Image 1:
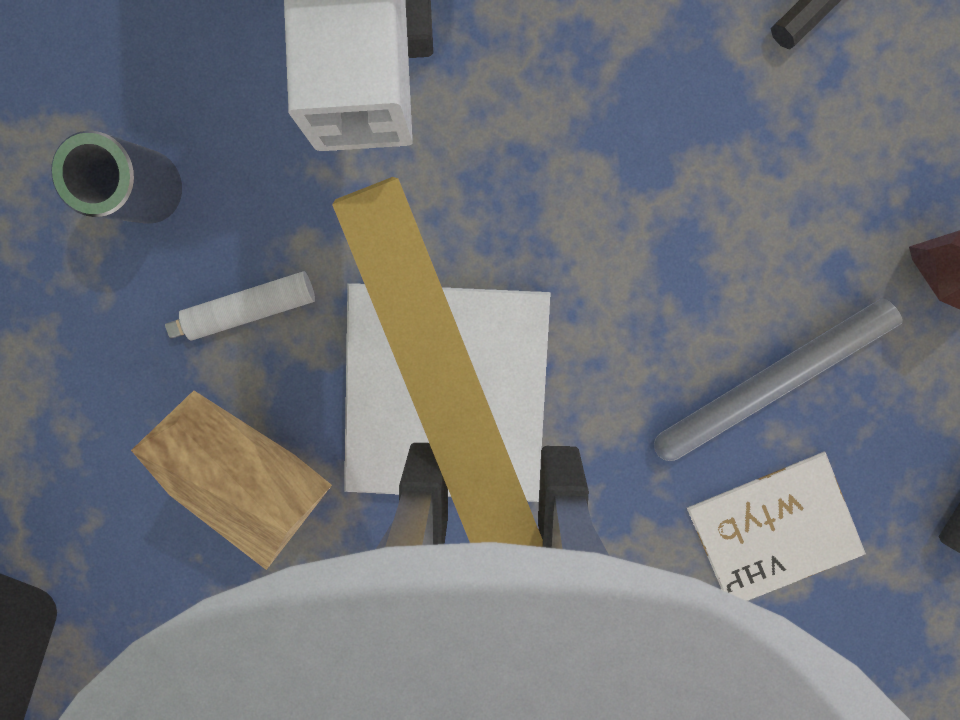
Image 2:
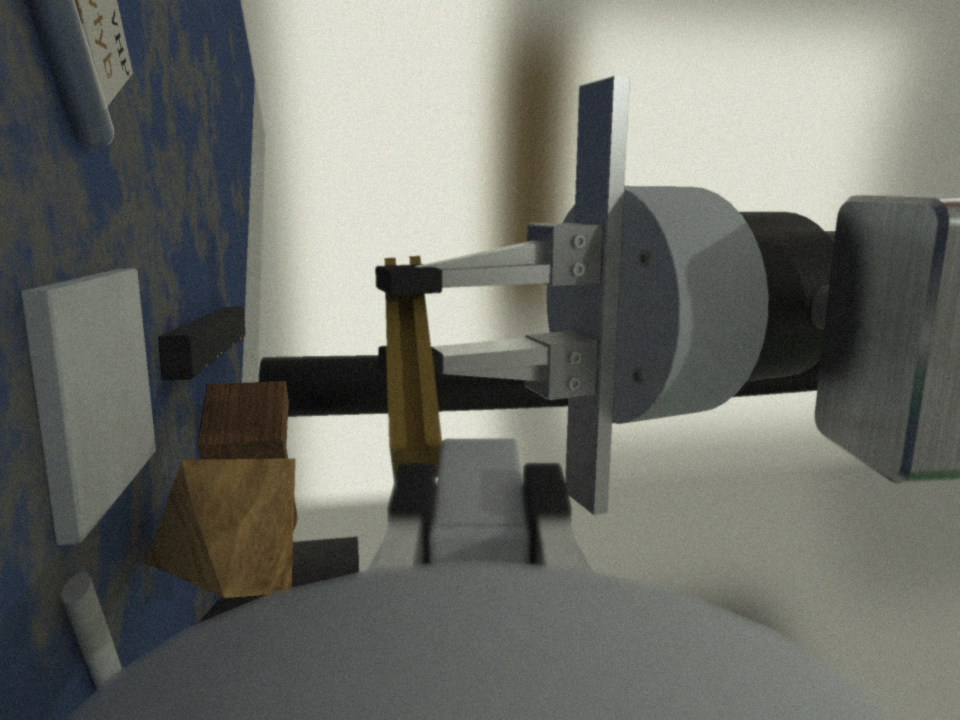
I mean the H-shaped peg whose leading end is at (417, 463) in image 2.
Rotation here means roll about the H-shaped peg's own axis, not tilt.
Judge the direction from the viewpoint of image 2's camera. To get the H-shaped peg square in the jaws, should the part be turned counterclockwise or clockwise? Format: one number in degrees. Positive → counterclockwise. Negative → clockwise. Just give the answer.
-4
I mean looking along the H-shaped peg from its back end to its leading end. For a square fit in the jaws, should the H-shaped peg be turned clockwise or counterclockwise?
counterclockwise
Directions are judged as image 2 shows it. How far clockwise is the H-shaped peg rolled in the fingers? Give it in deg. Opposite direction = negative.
-4
